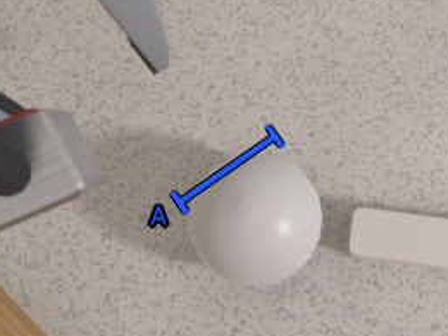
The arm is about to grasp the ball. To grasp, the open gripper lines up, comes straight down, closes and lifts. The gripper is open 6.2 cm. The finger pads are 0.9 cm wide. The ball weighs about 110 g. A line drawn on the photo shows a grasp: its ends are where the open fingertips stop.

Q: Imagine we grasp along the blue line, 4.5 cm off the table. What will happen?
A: It slips out as the fingers close.
